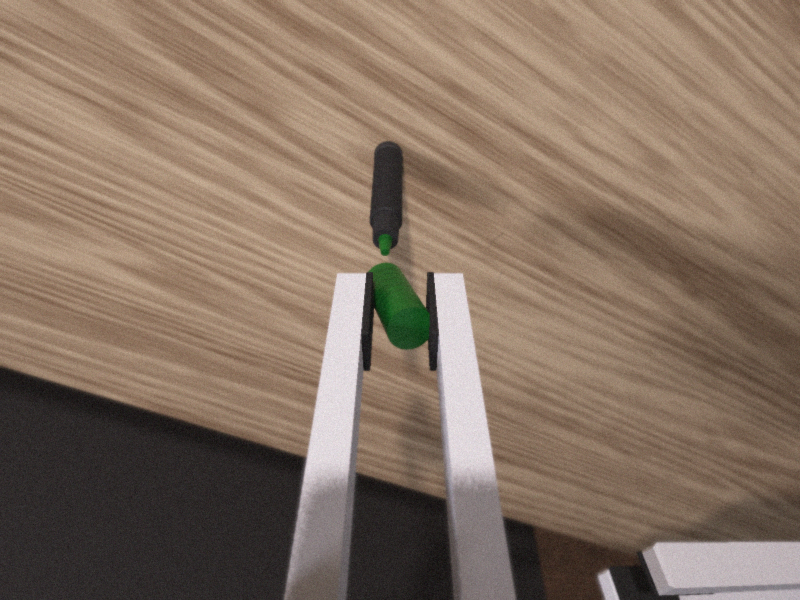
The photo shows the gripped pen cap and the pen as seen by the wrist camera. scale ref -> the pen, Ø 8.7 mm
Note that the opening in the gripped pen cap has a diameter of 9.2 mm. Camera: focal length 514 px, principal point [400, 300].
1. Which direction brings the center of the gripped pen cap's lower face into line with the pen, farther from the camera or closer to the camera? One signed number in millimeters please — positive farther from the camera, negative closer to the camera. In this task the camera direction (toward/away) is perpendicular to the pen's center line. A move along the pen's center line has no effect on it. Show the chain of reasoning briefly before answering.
Leading end at [384, 280], pen at [384, 252]
Gap along the axis ≈ 10.0 mm
Pushed straight on, it lands at [384, 259]
Its miss has a component of 6.5 px farther from the camera
Scale that way ≈ 2.65 px/mm
Offset = 6.5 / 2.65 = 2.5 mm
=> -2.5

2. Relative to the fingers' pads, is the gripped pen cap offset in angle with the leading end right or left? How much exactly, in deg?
Left, 14°

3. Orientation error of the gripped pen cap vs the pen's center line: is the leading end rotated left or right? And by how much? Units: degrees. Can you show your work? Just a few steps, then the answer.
Leading end at [384, 280]
20 mm back along its center line: [401, 312]
If it were straight, that would be at [382, 331]
The difference has a component of 18.0 px right
At about 3.93 px/mm, that's 18.0 / 3.93 = 4.6 mm
Its rear end leans asin(4.6 / 20) = 13° that way, so its leading end points left
=> Left, 13°

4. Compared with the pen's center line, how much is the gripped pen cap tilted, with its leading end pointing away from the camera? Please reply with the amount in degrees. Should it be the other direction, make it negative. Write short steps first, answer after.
Leading end at [384, 280]
20 mm back along its center line: [401, 312]
If it were straight, that would be at [382, 331]
The difference has a component of 16.1 px closer to the camera
At about 2.77 px/mm, that's 16.1 / 2.77 = 5.8 mm
Its rear end leans asin(5.8 / 20) = 17° that way, so its leading end points farther from the camera
=> 17
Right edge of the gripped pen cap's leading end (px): [403, 279]
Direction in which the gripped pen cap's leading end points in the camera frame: [-0.24, -0.43, 0.87]
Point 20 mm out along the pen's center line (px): [383, 298]
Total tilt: 22°
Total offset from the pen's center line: 2.4 mm
